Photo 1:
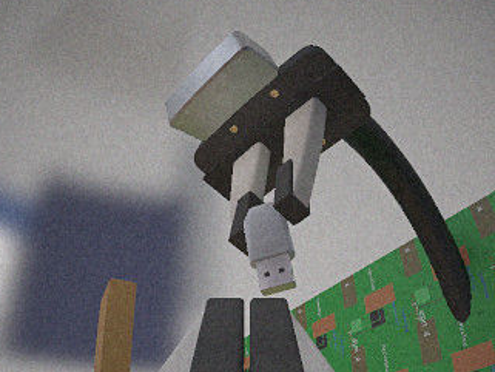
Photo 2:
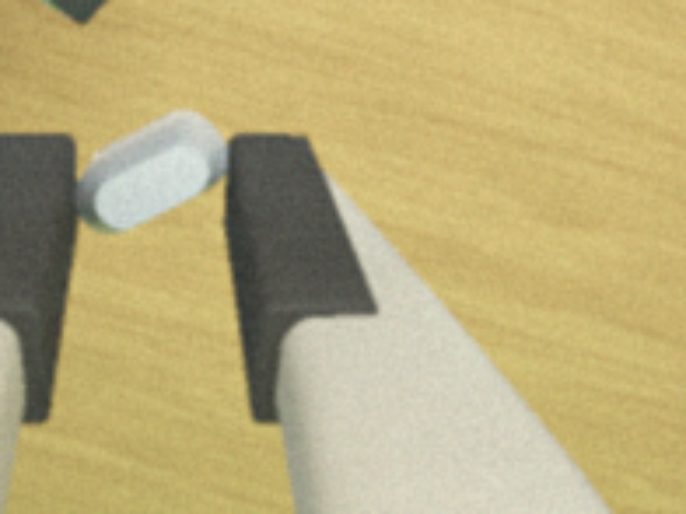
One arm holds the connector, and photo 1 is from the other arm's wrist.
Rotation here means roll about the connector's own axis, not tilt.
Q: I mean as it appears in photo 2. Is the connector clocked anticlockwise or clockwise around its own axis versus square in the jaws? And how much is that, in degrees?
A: 27° anticlockwise
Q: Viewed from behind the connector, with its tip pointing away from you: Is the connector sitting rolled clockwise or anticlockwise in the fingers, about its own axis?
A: Anticlockwise
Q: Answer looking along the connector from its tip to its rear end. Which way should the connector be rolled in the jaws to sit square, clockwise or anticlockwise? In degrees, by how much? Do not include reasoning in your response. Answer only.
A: 27° anticlockwise
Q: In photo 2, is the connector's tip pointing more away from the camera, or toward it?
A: Away
